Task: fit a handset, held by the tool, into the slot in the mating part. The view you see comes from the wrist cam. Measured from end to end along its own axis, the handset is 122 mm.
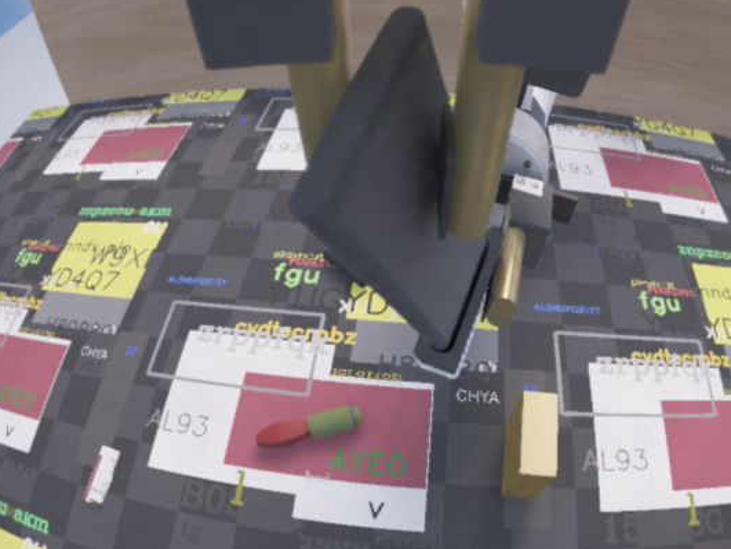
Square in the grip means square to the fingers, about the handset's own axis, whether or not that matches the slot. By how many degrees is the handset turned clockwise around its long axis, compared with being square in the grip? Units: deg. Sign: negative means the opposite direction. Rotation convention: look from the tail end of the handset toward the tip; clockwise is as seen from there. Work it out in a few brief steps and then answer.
Across its tip, its midline runs from (438, 346) to (479, 237)
Square in the fingers, that would run from (461, 350) to (457, 235)
So it's rolled about 22° clockwise
Answer: +22
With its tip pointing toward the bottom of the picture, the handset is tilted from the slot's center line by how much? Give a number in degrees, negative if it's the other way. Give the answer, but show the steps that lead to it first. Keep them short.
Tip at (459, 290)
50 mm back along its center line: (435, 243)
If it were straight, that would be at (462, 255)
The difference has a component of 12.5 px toward the top of the picture
At about 3.12 px/mm, that's 12.5 / 3.12 = 4.0 mm
Its tail end leans asin(4.0 / 50) = 5° that way, so its tip points toward the bottom of the picture
Answer: +5
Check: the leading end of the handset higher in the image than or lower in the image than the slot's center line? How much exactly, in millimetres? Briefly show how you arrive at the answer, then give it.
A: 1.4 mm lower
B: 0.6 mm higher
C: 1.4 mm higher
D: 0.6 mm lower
Tip at (459, 290), slot at (460, 292)
Gap along the axis ≈ 9.5 mm
Pushed straight in, it lands at (458, 295)
Its miss has a component of 3.3 px toward the bottom of the picture
Scale that way ≈ 2.32 px/mm
Offset = 3.3 / 2.32 = 1.4 mm
Answer: A
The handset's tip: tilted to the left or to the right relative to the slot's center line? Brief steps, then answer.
Tip at (459, 290)
50 mm back along its center line: (435, 243)
If it were straight, that would be at (462, 255)
The difference has a component of 26.8 px to the left
At about 3.27 px/mm, that's 26.8 / 3.27 = 8.2 mm
Its tail end leans asin(8.2 / 50) = 9° that way, so its tip points to the right
Answer: right
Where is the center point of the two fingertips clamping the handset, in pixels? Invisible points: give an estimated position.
(403, 210)
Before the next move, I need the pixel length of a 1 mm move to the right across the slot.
2.4
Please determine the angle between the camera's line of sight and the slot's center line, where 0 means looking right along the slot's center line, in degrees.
12°
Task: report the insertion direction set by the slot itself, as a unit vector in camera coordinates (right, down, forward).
[0.05, 0.20, 0.98]
